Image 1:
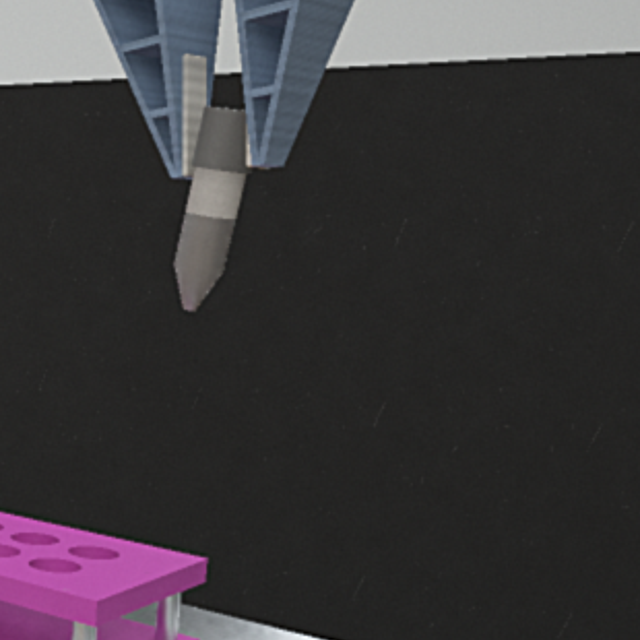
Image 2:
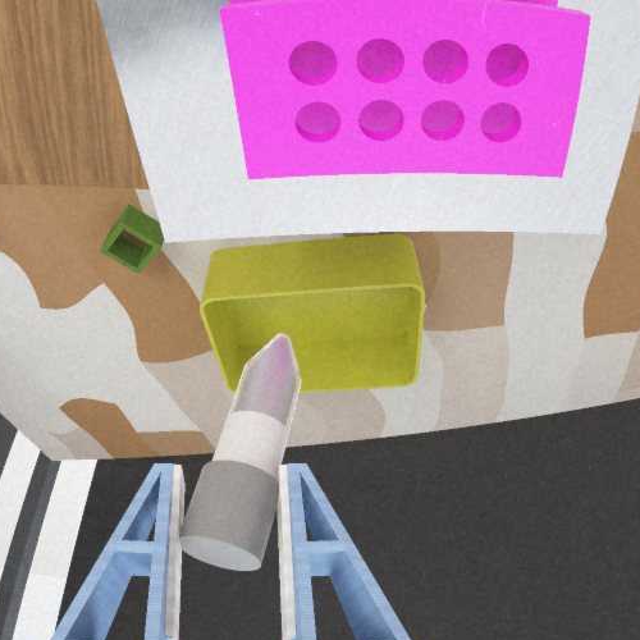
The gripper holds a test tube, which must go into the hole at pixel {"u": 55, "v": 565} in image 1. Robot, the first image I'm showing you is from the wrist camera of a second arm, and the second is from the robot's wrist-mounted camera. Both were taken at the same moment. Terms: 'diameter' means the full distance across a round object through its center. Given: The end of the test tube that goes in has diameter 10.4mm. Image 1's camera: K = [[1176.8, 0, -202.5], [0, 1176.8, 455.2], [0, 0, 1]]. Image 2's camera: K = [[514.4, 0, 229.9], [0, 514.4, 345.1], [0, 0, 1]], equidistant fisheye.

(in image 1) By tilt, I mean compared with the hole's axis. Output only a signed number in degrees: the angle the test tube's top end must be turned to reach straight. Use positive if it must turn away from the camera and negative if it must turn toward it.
6
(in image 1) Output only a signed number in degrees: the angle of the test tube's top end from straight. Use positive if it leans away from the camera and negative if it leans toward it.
-6
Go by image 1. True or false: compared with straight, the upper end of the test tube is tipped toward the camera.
True
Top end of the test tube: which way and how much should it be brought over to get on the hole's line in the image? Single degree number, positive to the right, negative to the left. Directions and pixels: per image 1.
-7°
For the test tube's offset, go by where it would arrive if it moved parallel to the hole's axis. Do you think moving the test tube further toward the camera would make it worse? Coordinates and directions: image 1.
No
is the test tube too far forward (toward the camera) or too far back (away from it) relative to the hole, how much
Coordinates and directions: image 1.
too far back, 25.2 mm
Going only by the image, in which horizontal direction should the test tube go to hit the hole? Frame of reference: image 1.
Leftward
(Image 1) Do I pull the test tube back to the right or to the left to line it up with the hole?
left
